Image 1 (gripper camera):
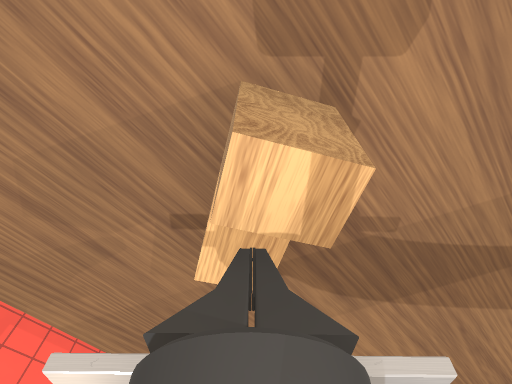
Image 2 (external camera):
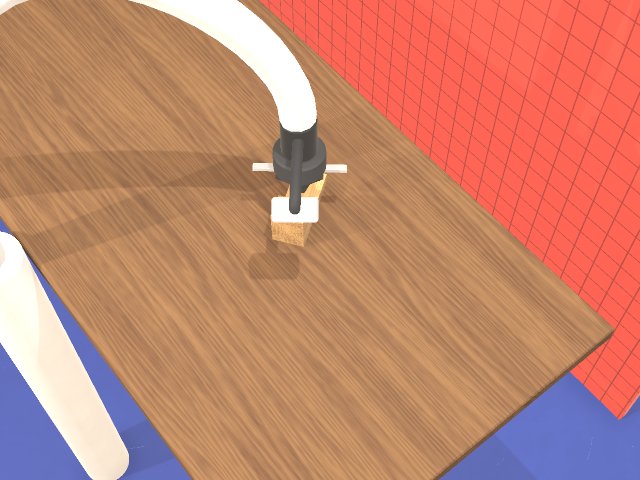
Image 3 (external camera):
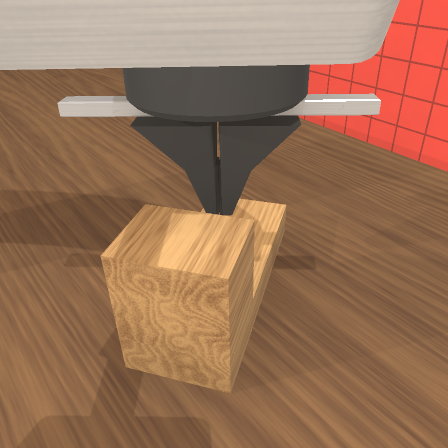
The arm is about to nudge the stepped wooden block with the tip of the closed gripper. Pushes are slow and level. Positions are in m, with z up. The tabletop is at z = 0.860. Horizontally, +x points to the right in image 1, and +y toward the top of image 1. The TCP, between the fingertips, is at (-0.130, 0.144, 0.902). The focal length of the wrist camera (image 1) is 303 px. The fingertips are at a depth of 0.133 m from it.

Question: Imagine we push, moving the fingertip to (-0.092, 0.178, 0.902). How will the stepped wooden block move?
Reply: It slides, and turns counterclockwise by about 15° (seen from above).

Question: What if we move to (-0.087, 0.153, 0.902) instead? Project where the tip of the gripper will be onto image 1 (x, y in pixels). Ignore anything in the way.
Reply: (352, 240)

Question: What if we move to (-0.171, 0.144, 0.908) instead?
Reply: (154, 263)
